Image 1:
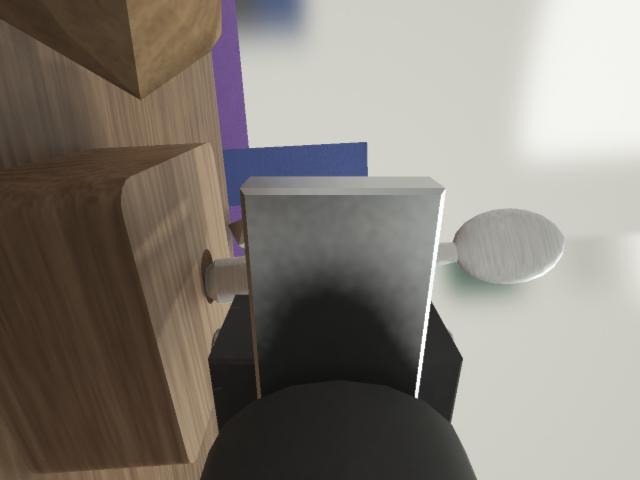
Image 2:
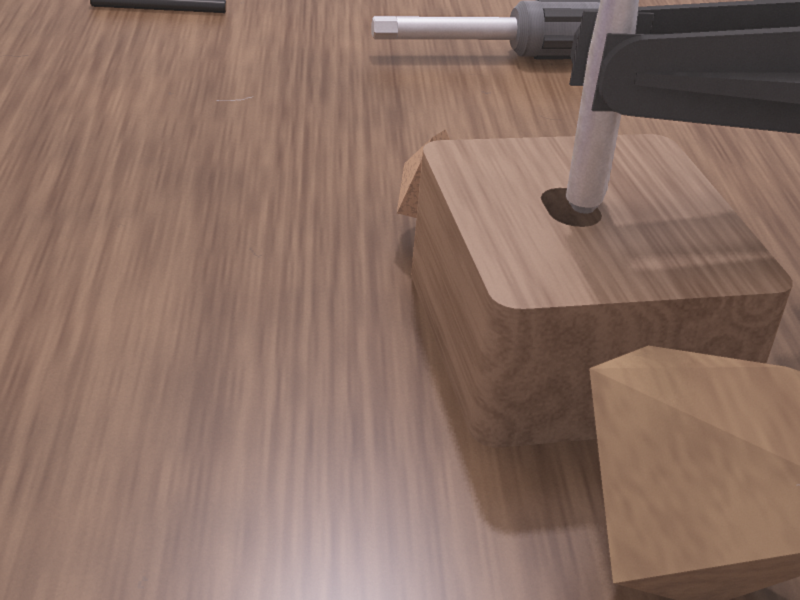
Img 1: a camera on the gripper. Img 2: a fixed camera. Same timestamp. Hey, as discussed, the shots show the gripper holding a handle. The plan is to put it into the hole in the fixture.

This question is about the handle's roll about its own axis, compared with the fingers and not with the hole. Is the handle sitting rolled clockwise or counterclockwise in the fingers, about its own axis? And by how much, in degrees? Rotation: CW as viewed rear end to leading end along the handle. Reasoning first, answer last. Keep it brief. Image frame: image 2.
Across its leading end, its midline runs from (574, 201) to (595, 206)
Square in the fingers, that would run from (574, 204) to (595, 202)
So it's rolled about 32° clockwise
=> Clockwise, 32 degrees
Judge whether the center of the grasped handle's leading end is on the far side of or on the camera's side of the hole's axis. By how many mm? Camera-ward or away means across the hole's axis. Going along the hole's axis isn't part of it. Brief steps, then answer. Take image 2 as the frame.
Image 2: leading end at (584, 203), hole at (571, 206)
Image 1: leading end at (207, 282), hole at (209, 276)
Let g be the gap along the axis, d the offset away from image 2's camera, and s the offset to the right in image 2
s ≈ 3.5 mm
In image 2 it looks 1.4 mm out along the axis: 0.87 g + 0.49 d = 1.4
In image 1 it looks 2.2 mm across the axis (down is positive): 1.0 d + 0.04 s = 2.2
Solving: g = 0.4 mm, d = 2.1 mm
=> Far side, 2.1 mm
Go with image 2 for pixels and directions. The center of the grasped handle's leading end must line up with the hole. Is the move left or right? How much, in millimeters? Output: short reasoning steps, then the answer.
Leading end at (584, 203), hole at (571, 206)
Gap along the axis ≈ 0.5 mm
Pushed straight in, it lands at (584, 205)
Its miss has a component of 13.1 px right
Scale that way ≈ 3.75 px/mm
Offset = 13.1 / 3.75 = 3.5 mm
=> Left, 3.5 mm
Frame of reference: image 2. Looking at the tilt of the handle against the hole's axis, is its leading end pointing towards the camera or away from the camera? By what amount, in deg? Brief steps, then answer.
If it were straight, the handle would be seen about 61° from end-on
It's seen about 57° from end-on
Its rear end leans 61 - 57 = 4° towards the camera, so its leading end points away from the camera
=> Away, 4 degrees
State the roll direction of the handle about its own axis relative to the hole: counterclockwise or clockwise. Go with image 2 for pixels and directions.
Clockwise
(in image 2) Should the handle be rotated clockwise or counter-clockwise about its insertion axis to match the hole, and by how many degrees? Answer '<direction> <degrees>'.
counter-clockwise 32
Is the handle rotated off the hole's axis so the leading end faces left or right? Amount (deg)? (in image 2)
Right, 1 degree
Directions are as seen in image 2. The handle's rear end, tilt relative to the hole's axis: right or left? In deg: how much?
Left, 1 degree
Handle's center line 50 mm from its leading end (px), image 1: (347, 265)
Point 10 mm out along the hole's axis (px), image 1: (236, 274)
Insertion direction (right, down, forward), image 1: [-1.00, 0.06, -0.02]
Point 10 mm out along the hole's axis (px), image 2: (577, 174)
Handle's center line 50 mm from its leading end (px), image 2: (614, 31)
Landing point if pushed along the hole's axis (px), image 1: (206, 282)
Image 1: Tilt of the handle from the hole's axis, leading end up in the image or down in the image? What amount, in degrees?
Down, 4 degrees
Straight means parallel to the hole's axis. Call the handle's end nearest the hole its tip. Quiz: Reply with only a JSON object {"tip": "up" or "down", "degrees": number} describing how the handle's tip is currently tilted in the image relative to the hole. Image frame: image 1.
{"tip": "down", "degrees": 4}
